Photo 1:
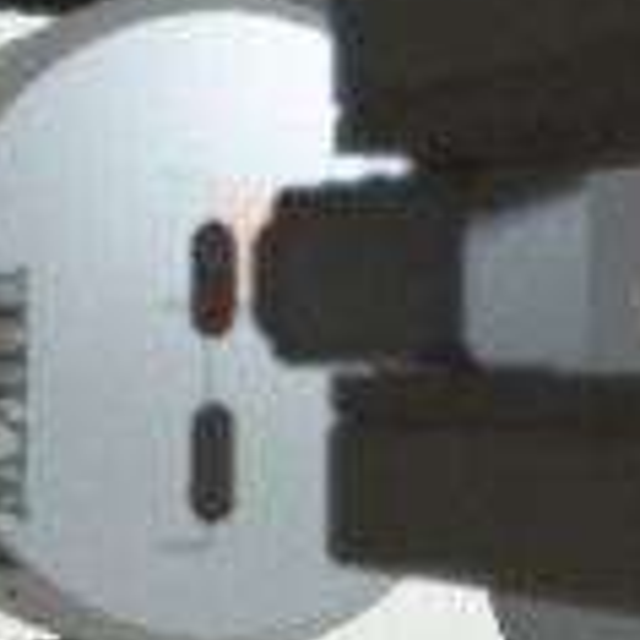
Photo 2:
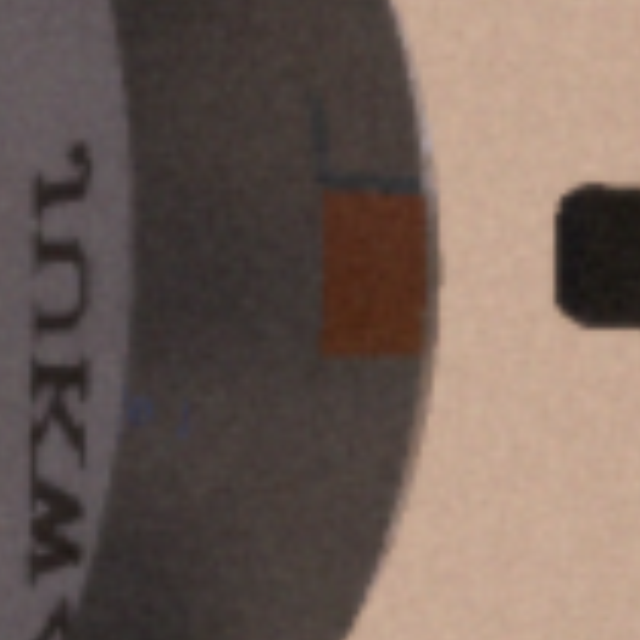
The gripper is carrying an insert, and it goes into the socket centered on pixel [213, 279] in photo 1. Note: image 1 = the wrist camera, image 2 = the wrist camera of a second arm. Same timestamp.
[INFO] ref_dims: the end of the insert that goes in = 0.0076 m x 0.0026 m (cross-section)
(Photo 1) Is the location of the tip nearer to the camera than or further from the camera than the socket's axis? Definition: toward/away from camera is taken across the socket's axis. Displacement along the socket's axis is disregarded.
nearer

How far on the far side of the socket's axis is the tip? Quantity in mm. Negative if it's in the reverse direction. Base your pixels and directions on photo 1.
-5

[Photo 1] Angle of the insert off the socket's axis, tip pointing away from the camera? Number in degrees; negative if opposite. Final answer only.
0
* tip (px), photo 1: [265, 280]
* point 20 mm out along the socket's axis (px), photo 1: [341, 268]
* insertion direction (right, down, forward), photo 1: [-0.57, 0.04, 0.82]
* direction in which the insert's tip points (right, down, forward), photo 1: [-0.57, 0.03, 0.82]
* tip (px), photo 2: [568, 254]
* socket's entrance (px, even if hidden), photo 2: [209, 227]
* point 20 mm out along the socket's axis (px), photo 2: [531, 244]
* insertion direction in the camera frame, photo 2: [-0.90, -0.03, -0.43]
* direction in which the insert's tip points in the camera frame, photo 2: [-0.90, -0.04, -0.43]
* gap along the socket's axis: 19 mm
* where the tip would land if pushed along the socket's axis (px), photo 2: [256, 238]
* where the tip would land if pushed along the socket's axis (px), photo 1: [150, 289]
